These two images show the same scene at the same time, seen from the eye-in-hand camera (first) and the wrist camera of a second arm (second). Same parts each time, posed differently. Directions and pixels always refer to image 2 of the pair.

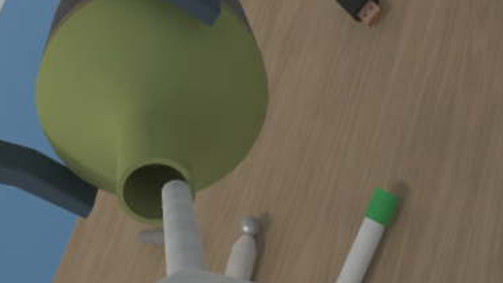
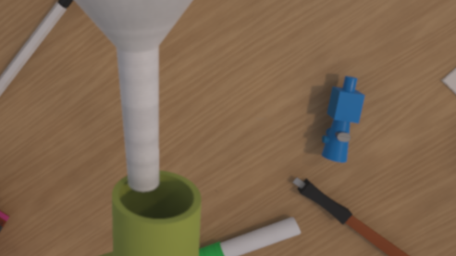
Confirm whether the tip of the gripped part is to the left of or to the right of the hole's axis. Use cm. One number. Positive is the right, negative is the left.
-0.25
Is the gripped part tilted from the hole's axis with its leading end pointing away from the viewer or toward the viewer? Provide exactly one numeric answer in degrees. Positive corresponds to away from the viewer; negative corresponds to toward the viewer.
0
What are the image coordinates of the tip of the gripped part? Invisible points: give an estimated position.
(143, 182)

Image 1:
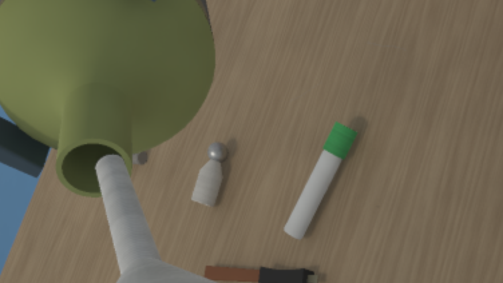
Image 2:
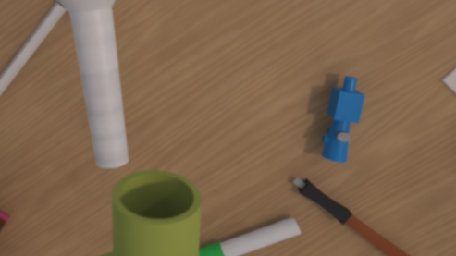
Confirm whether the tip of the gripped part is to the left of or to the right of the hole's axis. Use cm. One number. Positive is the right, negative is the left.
-0.85
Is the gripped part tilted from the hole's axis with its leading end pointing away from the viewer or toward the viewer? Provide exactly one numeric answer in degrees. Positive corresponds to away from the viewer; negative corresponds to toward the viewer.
-11
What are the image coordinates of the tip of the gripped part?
(112, 161)

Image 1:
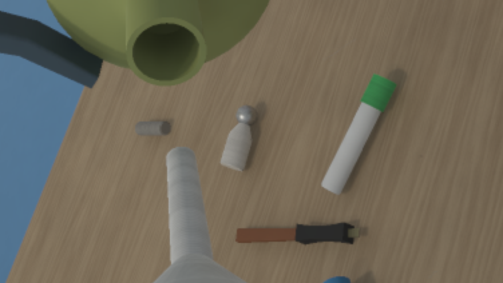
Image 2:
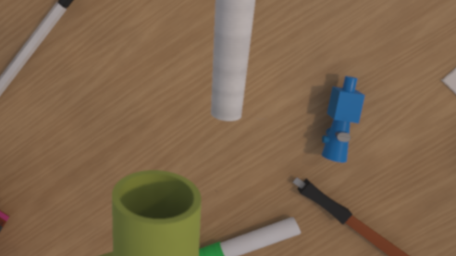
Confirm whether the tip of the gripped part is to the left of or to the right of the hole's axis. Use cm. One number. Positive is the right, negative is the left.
1.34
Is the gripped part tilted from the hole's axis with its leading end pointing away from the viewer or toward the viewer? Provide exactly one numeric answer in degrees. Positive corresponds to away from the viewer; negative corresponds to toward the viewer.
-1
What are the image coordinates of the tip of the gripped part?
(225, 114)

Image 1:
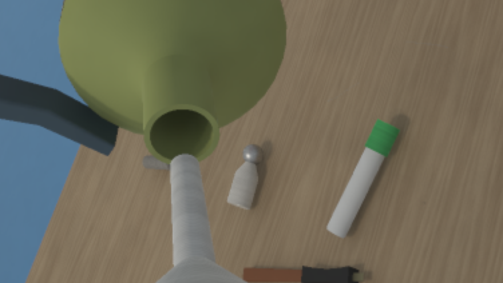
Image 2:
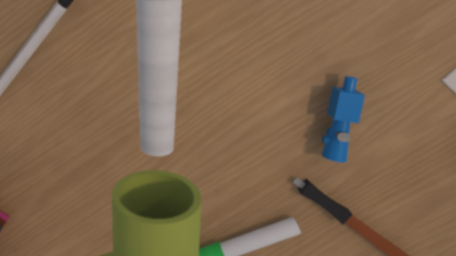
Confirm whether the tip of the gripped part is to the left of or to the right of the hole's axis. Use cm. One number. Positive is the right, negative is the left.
0.00
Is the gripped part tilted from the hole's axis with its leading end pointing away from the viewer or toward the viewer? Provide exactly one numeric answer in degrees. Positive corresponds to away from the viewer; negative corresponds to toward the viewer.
0
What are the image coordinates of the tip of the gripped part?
(156, 147)
